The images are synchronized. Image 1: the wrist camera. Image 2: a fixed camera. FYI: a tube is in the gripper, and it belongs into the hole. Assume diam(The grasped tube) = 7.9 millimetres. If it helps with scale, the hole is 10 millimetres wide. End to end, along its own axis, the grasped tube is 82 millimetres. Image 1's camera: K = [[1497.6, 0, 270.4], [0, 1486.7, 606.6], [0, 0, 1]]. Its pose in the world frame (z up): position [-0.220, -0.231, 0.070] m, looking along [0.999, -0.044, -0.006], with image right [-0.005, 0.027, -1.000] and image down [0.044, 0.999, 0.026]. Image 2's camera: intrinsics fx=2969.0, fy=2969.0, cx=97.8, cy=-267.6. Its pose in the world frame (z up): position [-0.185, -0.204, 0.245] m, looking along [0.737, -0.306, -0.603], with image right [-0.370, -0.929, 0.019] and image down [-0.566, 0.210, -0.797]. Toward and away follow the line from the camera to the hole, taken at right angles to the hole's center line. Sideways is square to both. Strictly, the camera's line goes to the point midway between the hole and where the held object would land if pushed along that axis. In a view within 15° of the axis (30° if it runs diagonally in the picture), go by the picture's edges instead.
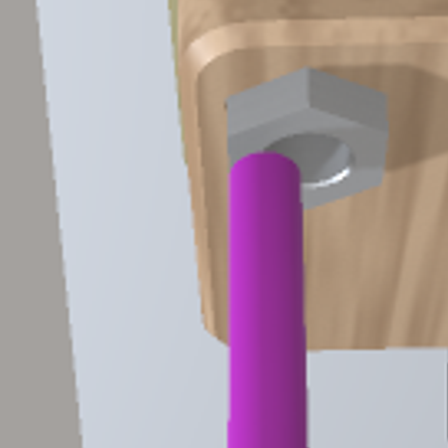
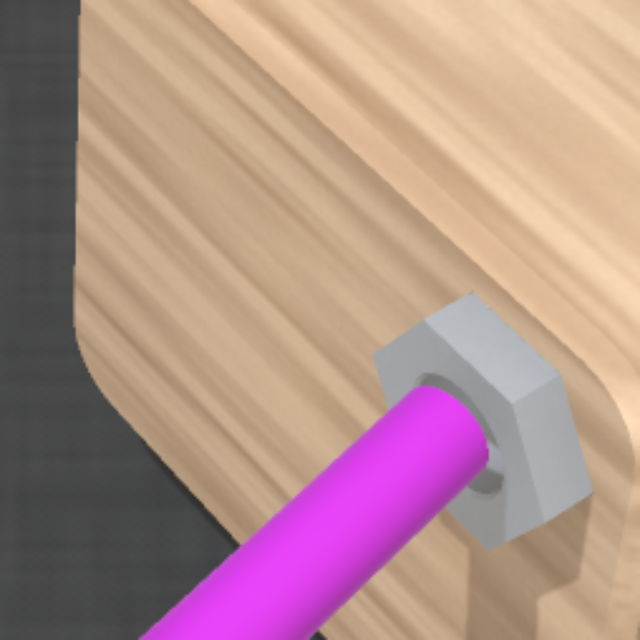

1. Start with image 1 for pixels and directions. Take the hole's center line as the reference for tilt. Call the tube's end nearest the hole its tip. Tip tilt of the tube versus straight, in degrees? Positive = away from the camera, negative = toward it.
+12°
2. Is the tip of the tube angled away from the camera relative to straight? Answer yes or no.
yes
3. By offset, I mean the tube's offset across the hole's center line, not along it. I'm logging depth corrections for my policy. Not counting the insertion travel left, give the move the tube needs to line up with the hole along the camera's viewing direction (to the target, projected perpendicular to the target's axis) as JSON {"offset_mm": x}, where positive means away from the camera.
{"offset_mm": 1.9}
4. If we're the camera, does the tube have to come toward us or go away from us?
away from us
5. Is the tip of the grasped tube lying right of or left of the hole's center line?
left
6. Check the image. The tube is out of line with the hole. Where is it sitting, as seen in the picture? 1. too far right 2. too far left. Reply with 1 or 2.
2
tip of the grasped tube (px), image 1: (265, 178)
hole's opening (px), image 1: (306, 161)
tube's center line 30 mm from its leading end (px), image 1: (267, 400)
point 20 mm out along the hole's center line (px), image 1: (313, 323)
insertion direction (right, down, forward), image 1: [-0.03, -0.96, 0.29]
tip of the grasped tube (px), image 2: (446, 430)
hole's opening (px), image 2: (456, 436)
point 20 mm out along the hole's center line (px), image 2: (253, 559)
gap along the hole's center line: 3.2 mm
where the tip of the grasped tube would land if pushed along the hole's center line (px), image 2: (477, 411)
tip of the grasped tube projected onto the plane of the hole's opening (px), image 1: (264, 153)
